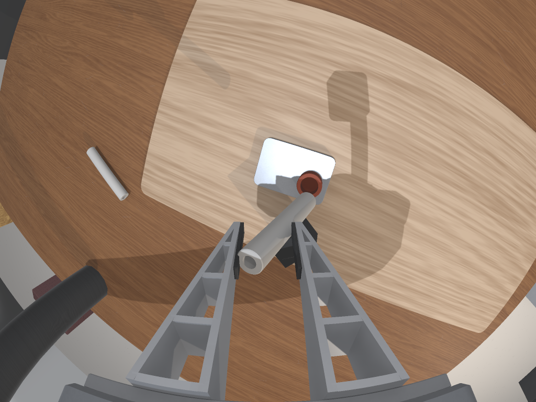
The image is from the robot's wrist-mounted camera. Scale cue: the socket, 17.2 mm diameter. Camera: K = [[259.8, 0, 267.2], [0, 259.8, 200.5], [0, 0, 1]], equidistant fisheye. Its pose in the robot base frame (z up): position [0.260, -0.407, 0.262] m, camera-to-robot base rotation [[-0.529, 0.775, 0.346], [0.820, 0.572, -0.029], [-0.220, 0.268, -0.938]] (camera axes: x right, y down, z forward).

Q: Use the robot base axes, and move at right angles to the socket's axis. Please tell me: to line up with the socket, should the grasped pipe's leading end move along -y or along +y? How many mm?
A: -y, 2.4 mm
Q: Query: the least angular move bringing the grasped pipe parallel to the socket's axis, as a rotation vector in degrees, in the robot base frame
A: [-8, -11, 0]
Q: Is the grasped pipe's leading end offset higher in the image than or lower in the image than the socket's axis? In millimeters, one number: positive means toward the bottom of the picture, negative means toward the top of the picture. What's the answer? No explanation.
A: 2.7
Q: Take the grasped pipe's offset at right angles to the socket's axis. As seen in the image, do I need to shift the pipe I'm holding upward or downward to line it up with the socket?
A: upward
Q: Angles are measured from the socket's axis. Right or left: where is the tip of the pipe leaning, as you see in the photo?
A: right
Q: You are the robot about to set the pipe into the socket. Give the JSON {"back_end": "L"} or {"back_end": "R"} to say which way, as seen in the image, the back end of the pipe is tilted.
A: {"back_end": "L"}
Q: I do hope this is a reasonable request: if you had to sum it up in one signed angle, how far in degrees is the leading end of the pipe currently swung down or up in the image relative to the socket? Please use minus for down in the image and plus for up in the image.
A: +5°
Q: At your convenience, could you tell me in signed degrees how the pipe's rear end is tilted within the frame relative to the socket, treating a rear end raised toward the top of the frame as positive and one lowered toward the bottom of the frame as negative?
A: -5°
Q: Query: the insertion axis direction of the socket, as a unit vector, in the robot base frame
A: [0.00, 0.00, -1.00]
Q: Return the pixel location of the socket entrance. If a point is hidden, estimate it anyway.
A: [309, 186]
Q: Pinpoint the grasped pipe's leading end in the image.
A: [306, 201]
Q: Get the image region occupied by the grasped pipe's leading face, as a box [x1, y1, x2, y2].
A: [298, 192, 315, 210]
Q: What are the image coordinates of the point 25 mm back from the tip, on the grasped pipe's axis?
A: [296, 212]
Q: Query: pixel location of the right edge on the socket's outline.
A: [318, 186]
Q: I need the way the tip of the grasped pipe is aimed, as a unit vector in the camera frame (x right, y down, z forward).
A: [0.43, -0.33, 0.84]
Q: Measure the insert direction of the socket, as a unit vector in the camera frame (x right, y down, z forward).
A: [0.22, -0.27, 0.94]
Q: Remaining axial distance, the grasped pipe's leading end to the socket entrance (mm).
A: Can't tell exactly from nearly end-on: probably 33 to 59 mm. A look from the side would help.
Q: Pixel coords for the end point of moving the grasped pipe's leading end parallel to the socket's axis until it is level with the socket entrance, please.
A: [310, 188]
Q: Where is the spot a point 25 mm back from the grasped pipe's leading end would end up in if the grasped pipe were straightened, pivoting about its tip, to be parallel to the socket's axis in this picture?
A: [304, 210]
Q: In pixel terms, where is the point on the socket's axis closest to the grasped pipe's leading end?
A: [305, 197]
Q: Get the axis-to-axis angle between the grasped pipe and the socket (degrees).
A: 14°
